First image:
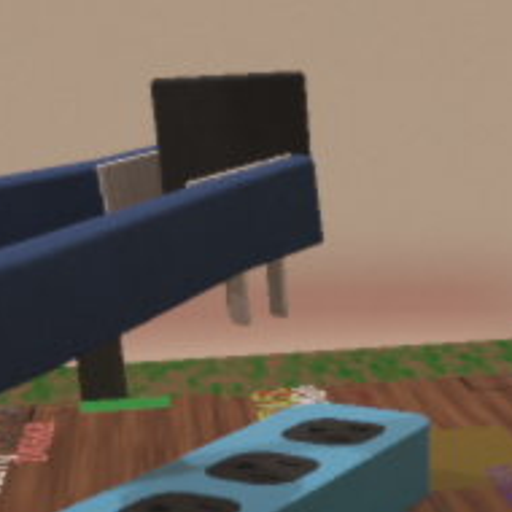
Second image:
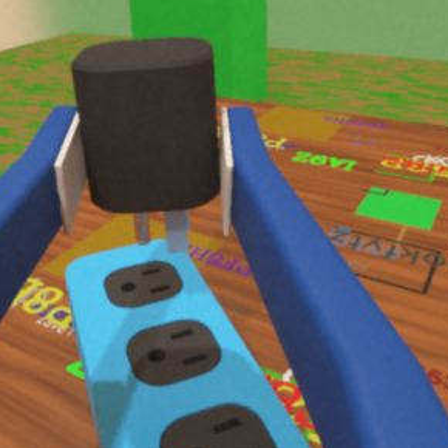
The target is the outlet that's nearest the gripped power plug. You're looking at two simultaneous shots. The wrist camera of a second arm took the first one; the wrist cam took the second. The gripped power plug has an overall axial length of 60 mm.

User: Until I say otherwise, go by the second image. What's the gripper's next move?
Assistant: Roll the gripped power plug 20° counterclockwise, as seen from its top. Shift the gripped power plug 0.9 mm right. Then slide it straight in.
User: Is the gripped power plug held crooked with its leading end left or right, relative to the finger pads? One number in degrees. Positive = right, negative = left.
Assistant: 4
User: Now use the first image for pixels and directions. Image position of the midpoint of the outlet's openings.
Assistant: [262, 467]
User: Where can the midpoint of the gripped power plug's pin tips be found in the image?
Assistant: [249, 318]
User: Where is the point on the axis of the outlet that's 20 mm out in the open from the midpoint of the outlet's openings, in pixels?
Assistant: [258, 398]
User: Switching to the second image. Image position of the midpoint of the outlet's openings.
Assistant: [173, 350]
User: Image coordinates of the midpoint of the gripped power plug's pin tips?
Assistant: [162, 241]
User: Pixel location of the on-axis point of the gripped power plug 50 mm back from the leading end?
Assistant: [146, 86]
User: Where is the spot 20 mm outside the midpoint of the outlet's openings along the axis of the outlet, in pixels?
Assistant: [169, 300]
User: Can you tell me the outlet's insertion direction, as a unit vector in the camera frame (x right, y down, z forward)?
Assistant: [0.05, 0.94, 0.33]
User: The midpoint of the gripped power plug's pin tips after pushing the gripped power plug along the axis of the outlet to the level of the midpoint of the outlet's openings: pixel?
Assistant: [170, 351]
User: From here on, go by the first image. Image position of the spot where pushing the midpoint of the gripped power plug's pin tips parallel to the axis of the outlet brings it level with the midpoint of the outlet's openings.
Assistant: [259, 467]
